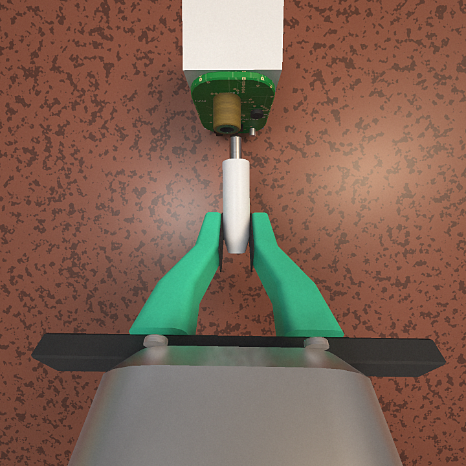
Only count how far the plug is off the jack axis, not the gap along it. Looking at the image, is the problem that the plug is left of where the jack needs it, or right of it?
It's right of it.

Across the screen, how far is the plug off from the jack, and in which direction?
4 mm to the right

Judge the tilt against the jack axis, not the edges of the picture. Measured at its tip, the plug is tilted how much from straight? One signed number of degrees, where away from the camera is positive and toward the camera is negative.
+4°
